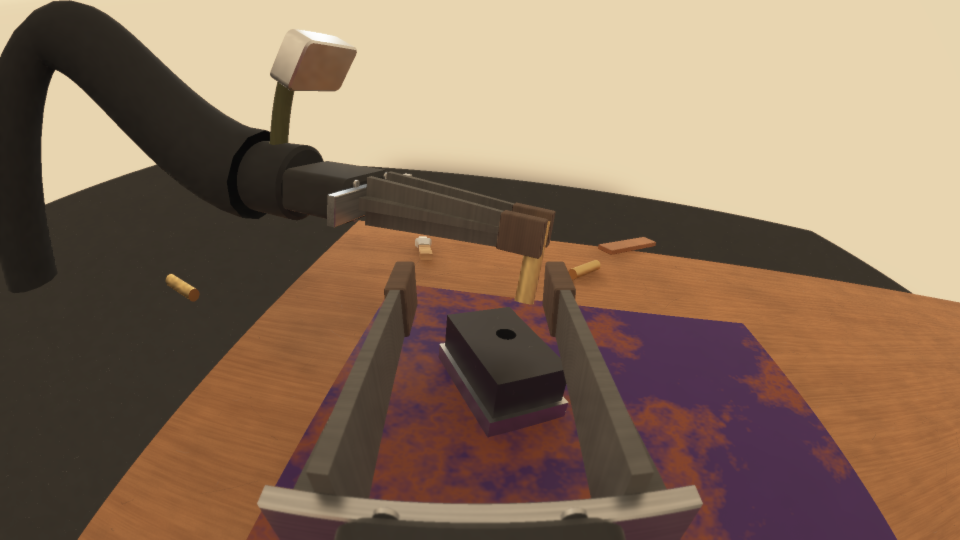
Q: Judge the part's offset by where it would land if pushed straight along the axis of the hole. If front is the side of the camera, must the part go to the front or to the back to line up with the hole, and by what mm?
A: To the back, 2 mm.
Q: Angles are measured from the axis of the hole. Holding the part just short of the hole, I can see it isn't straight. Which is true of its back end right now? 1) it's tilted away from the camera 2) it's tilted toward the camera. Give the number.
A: 1
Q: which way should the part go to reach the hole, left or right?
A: left
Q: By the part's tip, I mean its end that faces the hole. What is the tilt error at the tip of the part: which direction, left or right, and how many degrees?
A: Left, 3°
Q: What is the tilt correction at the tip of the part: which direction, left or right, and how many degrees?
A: Right, 3°
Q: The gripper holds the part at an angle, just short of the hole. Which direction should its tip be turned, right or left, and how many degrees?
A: Right, 3 degrees
